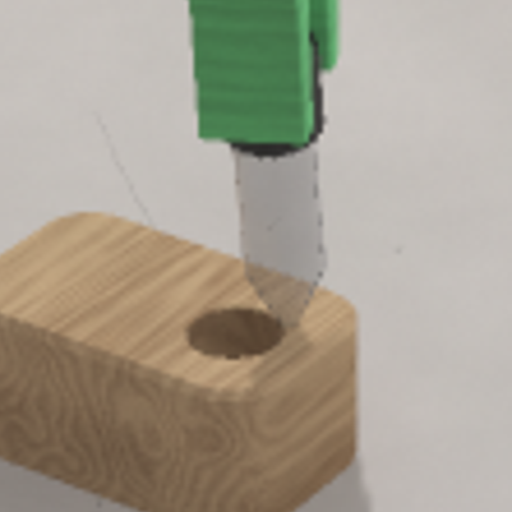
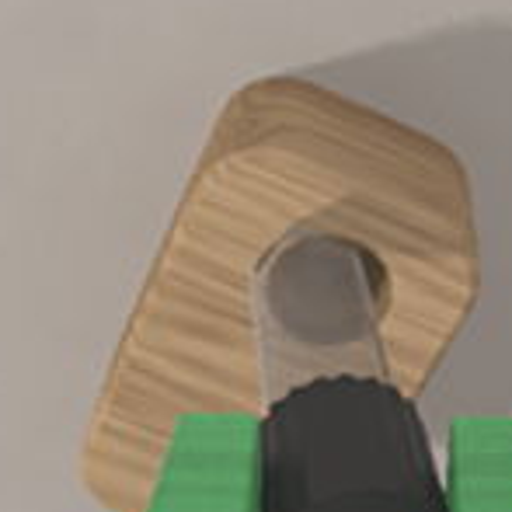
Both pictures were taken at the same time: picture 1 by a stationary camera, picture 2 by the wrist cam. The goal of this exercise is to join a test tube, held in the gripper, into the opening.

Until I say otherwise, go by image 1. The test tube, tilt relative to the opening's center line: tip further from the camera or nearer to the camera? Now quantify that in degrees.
Further, 9°

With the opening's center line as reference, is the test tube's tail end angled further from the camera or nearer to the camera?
Nearer

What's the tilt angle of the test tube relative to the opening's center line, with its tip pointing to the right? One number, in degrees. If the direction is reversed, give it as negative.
4

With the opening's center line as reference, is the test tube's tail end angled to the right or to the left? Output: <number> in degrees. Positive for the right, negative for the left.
-4

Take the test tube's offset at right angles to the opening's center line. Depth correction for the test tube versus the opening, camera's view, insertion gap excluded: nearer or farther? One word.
nearer

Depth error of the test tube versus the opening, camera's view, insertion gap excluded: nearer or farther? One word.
farther
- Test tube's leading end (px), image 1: [289, 321]
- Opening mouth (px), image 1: [234, 331]
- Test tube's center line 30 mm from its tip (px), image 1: [276, 169]
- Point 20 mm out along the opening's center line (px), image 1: [234, 219]
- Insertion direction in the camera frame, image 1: [-0.08, 0.91, 0.41]
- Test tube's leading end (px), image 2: [298, 234]
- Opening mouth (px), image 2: [329, 293]
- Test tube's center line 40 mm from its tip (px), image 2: [341, 458]
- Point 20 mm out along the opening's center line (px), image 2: [320, 389]
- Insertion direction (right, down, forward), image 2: [0.04, -0.52, 0.86]
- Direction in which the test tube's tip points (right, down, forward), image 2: [-0.12, -0.55, 0.83]
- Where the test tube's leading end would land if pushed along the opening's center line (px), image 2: [298, 232]
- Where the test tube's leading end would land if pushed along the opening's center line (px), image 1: [289, 323]
